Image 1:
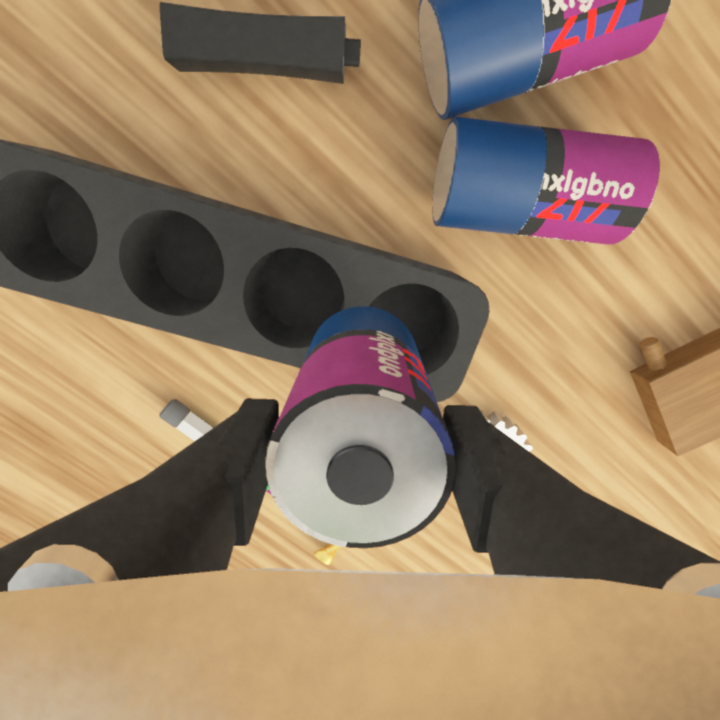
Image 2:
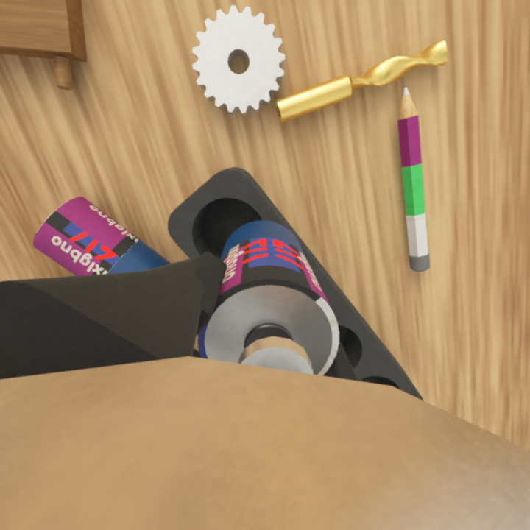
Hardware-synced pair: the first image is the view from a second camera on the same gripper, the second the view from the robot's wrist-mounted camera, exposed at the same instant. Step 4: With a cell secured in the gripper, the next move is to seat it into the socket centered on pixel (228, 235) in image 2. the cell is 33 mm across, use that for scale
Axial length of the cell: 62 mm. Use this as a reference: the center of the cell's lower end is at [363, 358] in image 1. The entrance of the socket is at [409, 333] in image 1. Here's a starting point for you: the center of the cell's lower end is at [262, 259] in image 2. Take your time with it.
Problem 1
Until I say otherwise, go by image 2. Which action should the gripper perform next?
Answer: Shift the cell 16 mm to the left and 3 mm toward the viewer. Then push it straight in.
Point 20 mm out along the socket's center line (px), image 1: [417, 350]
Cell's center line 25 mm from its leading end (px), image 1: [362, 390]
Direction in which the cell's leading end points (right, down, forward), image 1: [0.03, -0.33, 0.94]
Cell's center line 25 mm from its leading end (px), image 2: [264, 282]
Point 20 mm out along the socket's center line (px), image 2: [223, 246]
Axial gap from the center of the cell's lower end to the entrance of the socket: 17 mm
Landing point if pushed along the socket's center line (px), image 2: [262, 248]
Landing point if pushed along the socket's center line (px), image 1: [362, 343]
